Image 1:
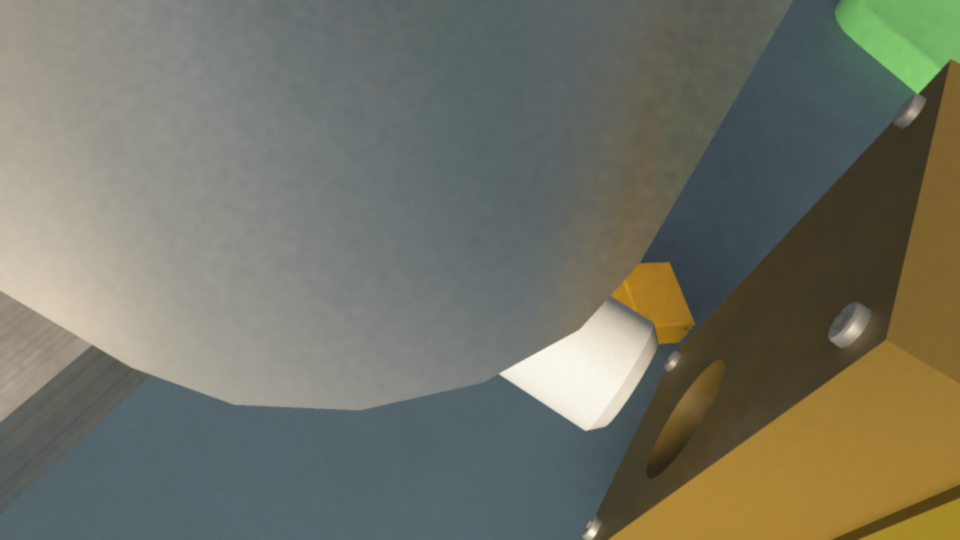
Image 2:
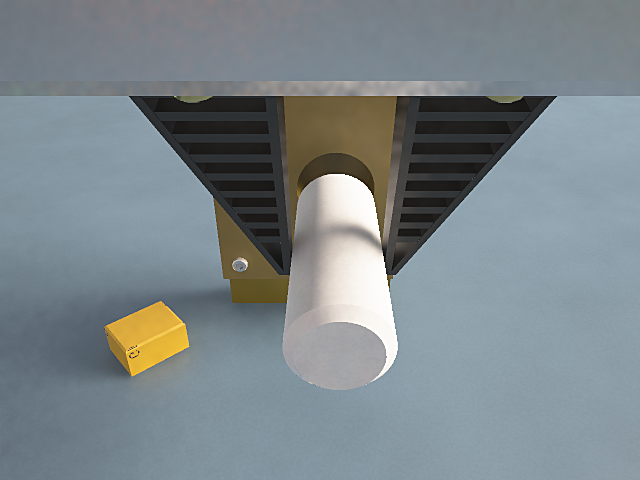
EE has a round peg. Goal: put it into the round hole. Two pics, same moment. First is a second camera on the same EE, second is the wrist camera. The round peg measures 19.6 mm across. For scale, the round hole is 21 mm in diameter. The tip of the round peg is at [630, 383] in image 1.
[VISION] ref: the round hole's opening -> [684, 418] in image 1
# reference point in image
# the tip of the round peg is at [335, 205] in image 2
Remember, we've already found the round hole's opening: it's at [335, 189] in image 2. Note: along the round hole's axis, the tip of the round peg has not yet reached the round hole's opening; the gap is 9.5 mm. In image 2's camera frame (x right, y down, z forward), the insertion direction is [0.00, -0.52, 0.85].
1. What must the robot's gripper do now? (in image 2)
It's lined up and straight, so slide it straight in.
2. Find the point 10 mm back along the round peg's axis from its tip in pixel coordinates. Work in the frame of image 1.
[574, 347]
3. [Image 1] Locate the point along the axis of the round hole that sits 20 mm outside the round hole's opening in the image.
[571, 345]
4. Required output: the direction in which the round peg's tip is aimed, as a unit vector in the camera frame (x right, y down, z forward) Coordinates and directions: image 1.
[0.84, 0.53, -0.15]
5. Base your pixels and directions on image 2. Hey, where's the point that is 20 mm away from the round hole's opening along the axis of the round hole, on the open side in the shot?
[336, 226]
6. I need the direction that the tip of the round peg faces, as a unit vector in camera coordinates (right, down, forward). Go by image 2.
[0.00, -0.53, 0.85]
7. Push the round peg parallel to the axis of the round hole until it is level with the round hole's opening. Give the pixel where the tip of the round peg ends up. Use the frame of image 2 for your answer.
[335, 189]
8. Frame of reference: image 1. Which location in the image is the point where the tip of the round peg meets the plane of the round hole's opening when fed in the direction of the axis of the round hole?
[684, 417]
